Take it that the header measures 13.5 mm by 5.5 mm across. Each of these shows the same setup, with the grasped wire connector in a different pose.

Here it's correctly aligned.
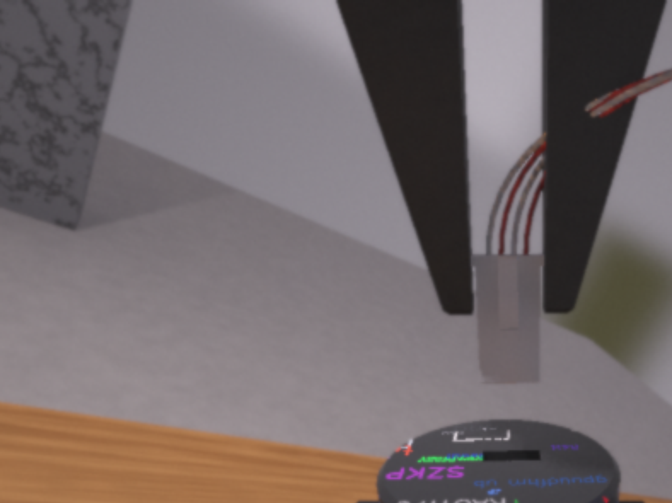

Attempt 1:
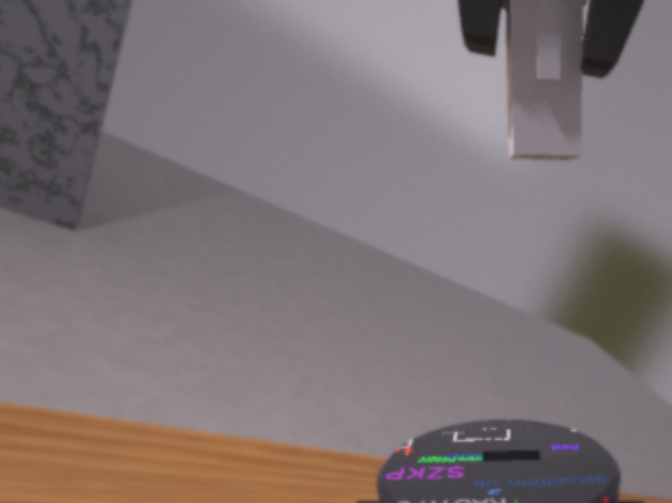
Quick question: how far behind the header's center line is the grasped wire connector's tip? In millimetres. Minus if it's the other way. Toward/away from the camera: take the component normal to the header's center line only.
1
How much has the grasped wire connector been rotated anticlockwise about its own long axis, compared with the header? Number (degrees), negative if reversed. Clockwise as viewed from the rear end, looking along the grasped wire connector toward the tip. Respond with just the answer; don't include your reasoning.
9
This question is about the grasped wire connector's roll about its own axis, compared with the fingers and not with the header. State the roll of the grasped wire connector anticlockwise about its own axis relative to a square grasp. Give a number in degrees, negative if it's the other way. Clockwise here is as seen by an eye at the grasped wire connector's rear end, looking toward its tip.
9
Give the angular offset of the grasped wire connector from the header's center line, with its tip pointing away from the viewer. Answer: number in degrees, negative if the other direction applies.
-2
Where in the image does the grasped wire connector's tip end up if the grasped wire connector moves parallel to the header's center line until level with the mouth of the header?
[543, 453]

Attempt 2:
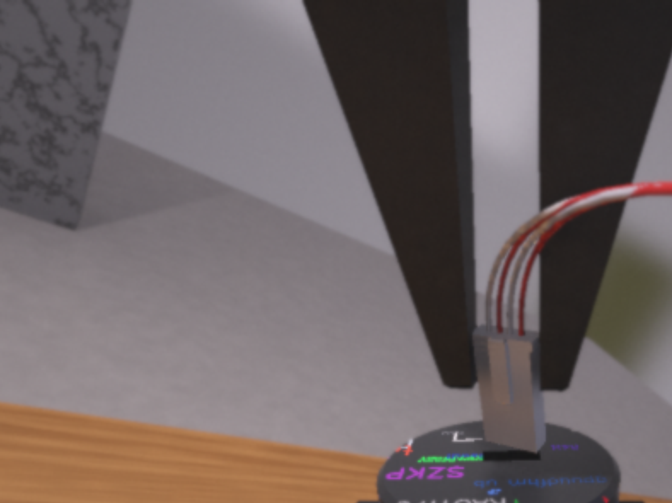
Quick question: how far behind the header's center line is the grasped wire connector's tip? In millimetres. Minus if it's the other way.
-1
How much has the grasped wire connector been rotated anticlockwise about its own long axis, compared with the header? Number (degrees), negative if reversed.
-30
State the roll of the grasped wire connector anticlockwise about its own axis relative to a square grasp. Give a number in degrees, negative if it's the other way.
-21
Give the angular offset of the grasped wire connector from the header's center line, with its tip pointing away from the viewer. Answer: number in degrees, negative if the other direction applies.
10
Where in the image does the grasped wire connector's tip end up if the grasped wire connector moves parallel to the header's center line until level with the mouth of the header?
[516, 457]

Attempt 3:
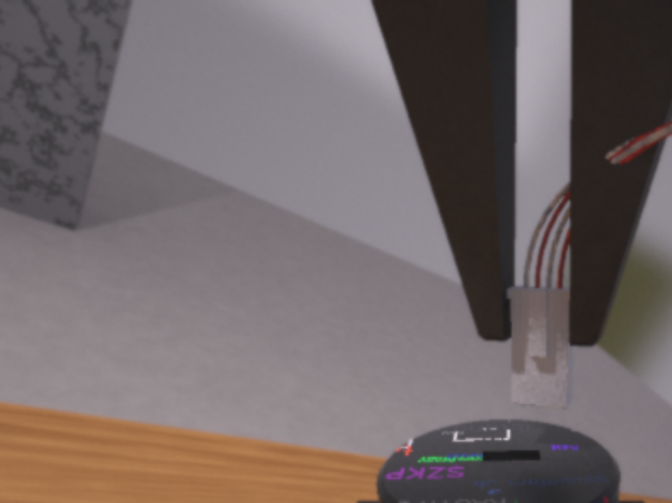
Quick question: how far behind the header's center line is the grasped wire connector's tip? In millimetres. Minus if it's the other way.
5
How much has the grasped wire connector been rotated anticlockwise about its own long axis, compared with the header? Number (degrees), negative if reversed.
-19
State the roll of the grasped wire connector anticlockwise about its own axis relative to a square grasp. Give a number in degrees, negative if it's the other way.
0
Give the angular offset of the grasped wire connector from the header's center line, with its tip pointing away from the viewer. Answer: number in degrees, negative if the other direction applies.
0
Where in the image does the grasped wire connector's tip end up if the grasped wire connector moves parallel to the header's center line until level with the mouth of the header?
[542, 445]

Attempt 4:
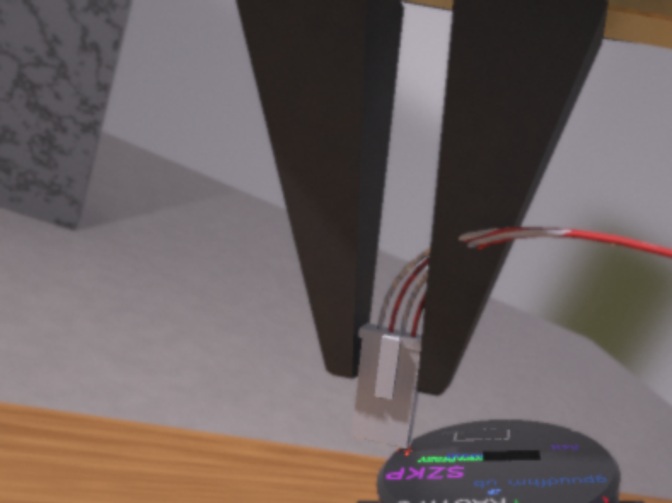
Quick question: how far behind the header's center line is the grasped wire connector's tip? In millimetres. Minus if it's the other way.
10
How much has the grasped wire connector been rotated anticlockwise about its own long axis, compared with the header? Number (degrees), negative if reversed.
-5
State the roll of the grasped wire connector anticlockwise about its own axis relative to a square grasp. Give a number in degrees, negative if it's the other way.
3
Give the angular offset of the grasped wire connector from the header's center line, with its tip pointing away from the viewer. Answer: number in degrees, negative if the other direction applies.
4
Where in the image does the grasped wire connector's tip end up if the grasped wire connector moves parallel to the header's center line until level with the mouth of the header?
[383, 447]

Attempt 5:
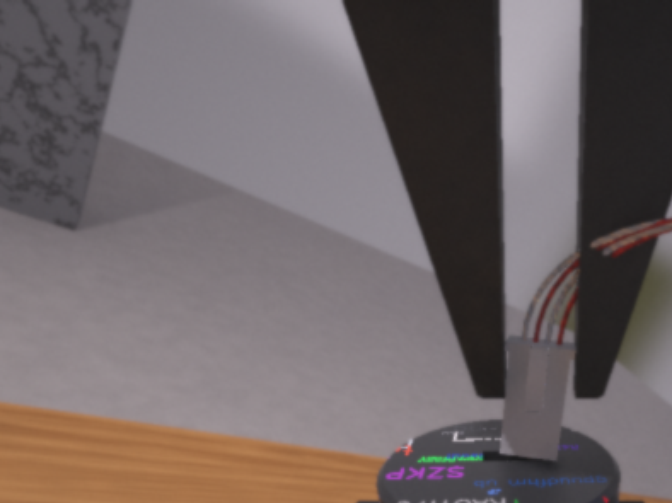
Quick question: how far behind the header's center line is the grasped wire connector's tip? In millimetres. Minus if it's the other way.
-1
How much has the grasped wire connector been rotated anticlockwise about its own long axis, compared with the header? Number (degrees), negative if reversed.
-8
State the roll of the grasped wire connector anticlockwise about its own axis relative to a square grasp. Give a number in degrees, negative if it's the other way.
-5
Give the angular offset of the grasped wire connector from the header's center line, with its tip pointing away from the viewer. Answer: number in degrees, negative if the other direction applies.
3
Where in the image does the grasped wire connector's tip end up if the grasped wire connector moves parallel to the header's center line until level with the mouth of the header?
[529, 456]
